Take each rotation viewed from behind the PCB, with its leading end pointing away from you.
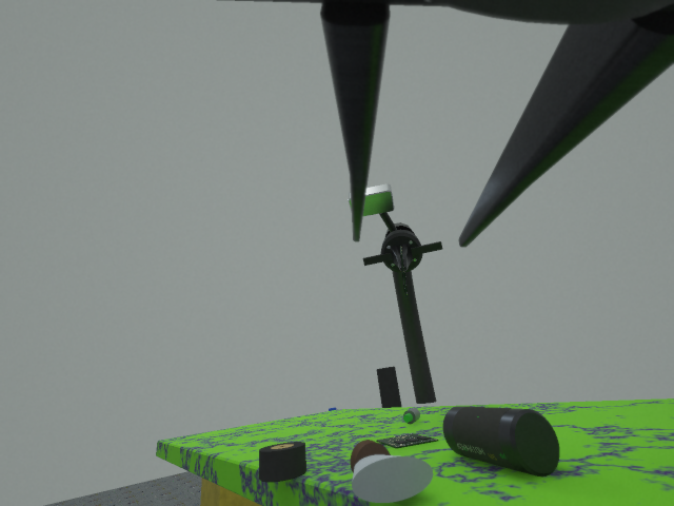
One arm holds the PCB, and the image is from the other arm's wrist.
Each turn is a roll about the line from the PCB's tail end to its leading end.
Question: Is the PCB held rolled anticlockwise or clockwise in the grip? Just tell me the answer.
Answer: anticlockwise
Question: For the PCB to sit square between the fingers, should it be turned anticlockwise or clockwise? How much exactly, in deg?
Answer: 5.7 degrees clockwise
